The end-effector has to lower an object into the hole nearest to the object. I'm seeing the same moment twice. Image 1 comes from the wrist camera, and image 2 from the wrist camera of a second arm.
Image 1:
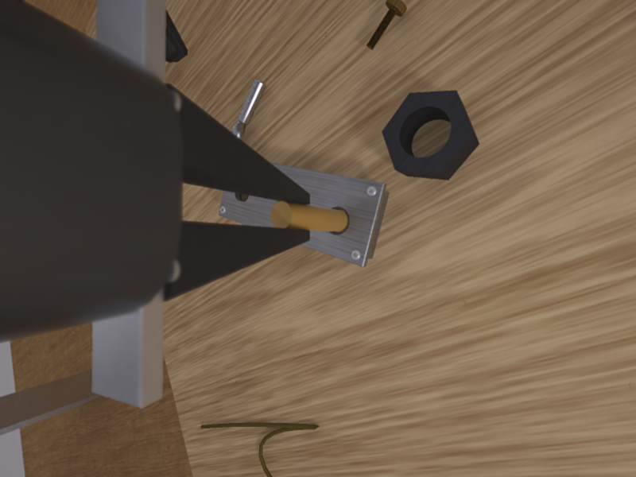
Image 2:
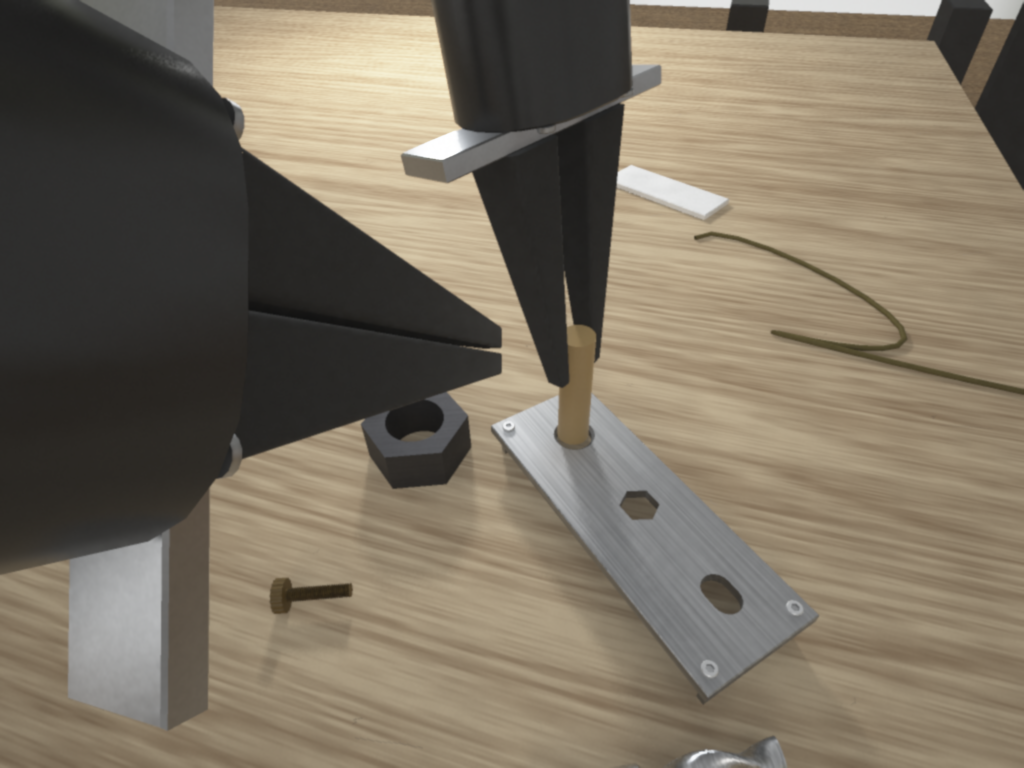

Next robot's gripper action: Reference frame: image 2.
It's lined up and straight, so push it straight in.
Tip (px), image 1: [337, 220]
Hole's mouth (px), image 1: [336, 220]
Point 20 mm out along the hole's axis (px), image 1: [317, 218]
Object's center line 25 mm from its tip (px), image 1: [313, 218]
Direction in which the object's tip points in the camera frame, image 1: [0.56, 0.01, 0.83]
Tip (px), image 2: [572, 433]
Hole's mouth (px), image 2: [574, 434]
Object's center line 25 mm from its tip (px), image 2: [575, 388]
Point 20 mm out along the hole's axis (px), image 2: [576, 399]
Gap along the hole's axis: 0.2 mm
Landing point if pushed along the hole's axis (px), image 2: [572, 433]
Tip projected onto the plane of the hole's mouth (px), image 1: [337, 220]
